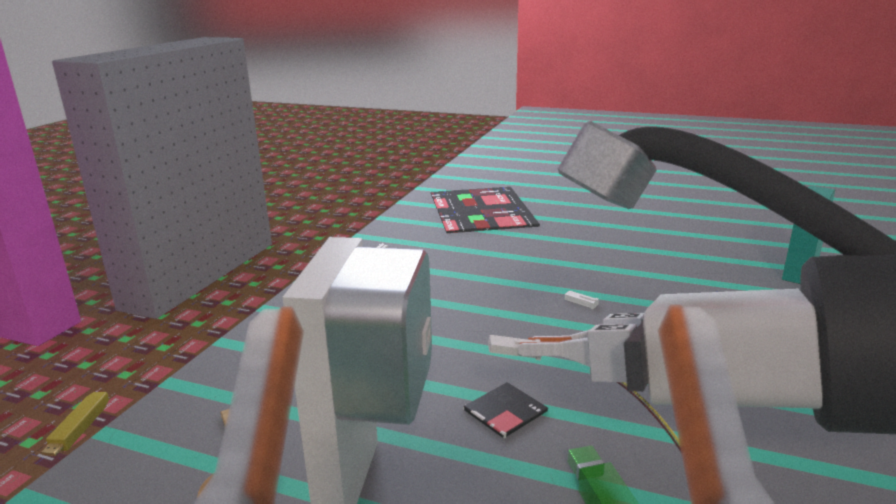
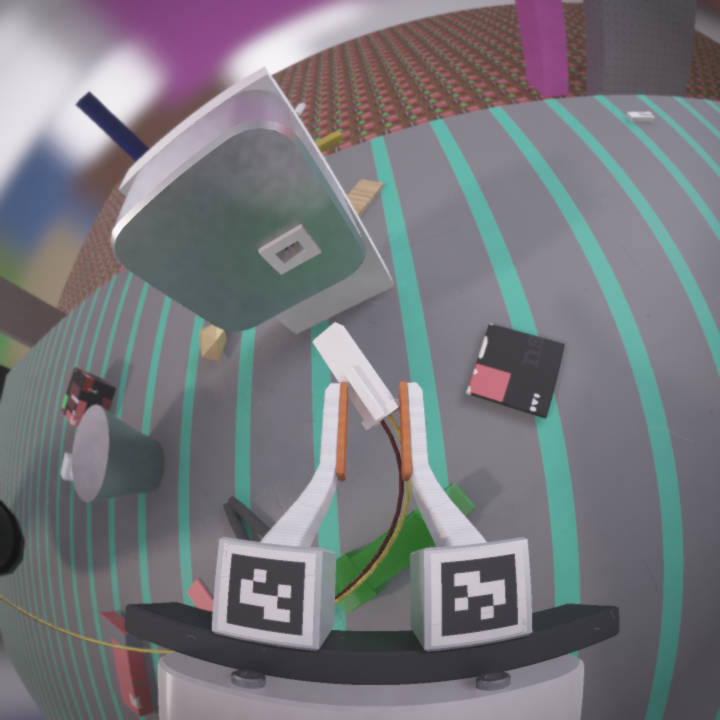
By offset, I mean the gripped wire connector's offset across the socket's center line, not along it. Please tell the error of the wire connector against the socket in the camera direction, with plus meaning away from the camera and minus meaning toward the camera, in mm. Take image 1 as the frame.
+4.6 mm
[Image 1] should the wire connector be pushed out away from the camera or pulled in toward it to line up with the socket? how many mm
pulled in toward the camera, 4.6 mm
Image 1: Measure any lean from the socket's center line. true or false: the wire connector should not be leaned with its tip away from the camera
false
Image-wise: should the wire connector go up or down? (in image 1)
Up
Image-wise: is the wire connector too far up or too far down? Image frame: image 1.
Too far down
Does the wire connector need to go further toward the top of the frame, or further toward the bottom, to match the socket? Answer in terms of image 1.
Further toward the top
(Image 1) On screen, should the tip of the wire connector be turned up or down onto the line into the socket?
down
